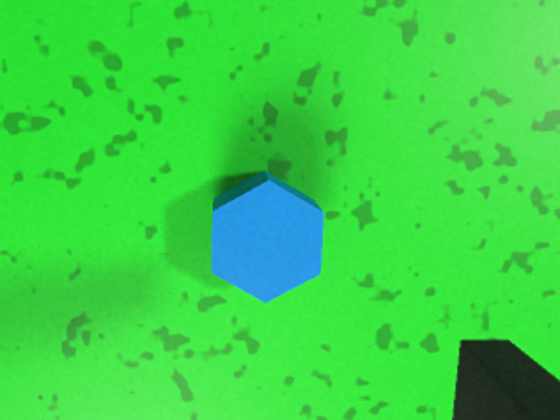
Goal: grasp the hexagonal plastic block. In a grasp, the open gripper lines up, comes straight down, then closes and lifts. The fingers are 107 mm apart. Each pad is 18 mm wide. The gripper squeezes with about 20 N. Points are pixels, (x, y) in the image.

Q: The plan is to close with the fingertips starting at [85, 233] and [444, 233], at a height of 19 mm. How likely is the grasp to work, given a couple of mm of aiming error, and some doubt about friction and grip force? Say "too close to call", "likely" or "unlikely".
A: too close to call
